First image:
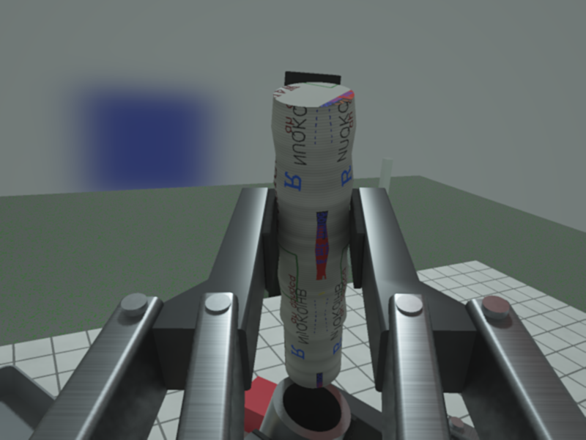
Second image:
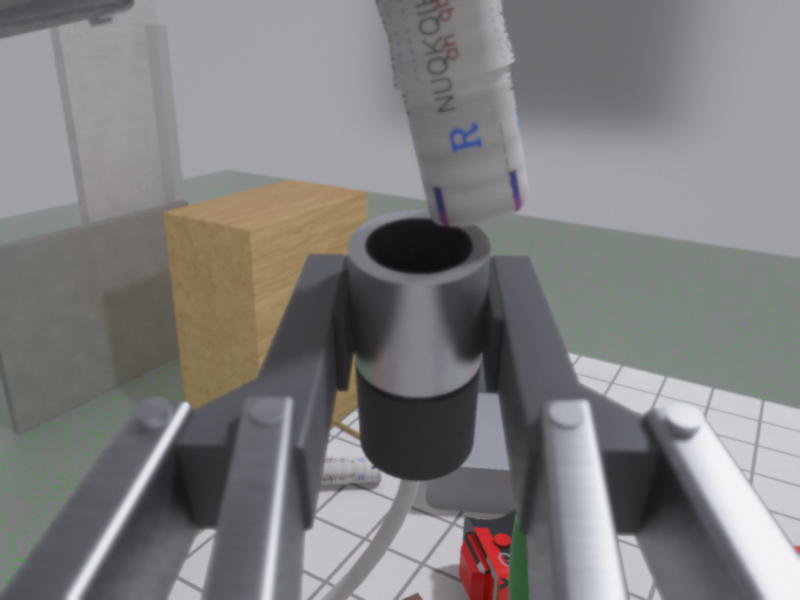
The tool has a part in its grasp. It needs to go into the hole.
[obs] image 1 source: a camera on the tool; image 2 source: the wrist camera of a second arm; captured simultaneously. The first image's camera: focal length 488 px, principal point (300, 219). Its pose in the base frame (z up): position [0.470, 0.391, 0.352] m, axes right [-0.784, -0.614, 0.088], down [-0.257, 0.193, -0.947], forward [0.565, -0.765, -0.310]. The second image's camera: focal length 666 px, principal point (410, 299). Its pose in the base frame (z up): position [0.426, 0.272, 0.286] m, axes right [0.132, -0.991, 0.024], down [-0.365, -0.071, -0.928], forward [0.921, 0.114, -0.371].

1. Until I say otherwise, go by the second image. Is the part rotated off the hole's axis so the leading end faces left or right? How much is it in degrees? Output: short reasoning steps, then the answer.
Leading end at (479, 208)
30 mm back along its center line: (446, 35)
If it were straight, that would be at (492, 36)
The difference has a component of 45.6 px left
At about 6.3 px/mm, that's 45.6 / 6.3 = 7.2 mm
Its tail end leans asin(7.2 / 30) = 14° that way, so its leading end points right
=> 14 degrees right

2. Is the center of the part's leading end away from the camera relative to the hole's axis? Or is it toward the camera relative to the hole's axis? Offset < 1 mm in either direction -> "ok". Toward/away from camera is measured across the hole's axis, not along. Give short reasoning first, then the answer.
The second image: leading end at (479, 208), hole at (419, 244)
The first image: leading end at (313, 366), hole at (312, 405)
Let g be the gap along the axis, d the offset away from the second image's camera, and s the offset to the right in the second image
s ≈ 10.6 mm
In the second image it looks 6.6 mm out along the axis: 0.85 g + 0.52 d - 0.03 s = 6.6
In the first image it looks -4.7 mm across the axis (right is positive): -0.96 d + 0.29 s = -4.7
Solving: g = 3.2 mm, d = 8.1 mm
=> away

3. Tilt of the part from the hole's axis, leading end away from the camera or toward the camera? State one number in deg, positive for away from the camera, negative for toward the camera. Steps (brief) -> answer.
If it were straight, the part would be seen about 62° from end-on
It's seen about 73° from end-on
Its tail end leans 73 - 62 = 11° away from the camera, so its leading end points toward the camera
=> -11
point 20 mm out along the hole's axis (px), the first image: (332, 357)
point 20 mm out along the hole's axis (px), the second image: (420, 135)
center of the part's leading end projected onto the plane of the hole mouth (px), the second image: (478, 223)
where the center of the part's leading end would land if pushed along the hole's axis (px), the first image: (310, 373)

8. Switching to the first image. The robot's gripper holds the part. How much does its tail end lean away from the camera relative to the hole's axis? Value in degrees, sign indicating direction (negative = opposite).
-10
